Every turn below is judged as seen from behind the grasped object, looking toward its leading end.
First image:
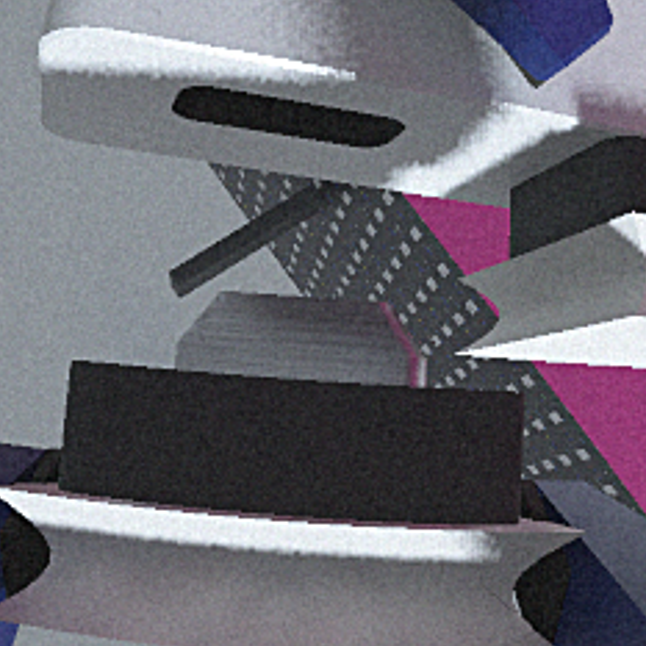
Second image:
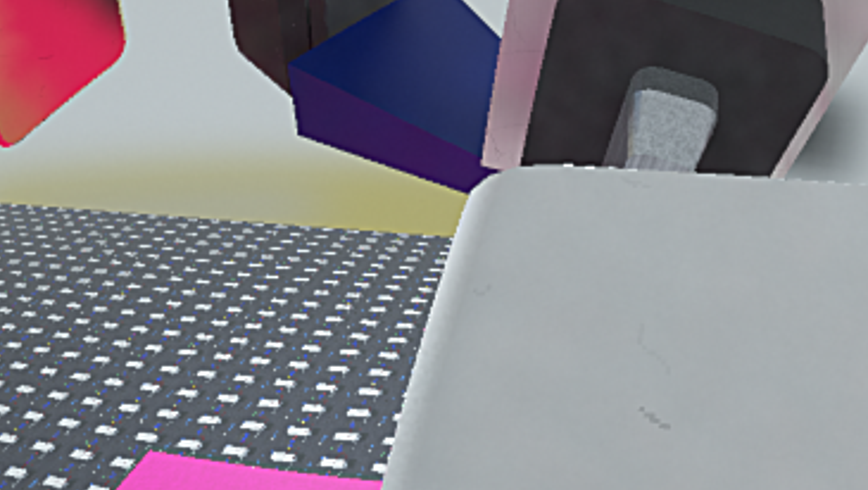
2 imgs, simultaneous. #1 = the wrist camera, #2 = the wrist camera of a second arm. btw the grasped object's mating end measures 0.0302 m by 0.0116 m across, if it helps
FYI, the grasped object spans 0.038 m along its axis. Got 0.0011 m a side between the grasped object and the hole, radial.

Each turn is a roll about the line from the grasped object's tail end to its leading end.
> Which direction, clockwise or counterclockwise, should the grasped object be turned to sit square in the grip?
Clockwise
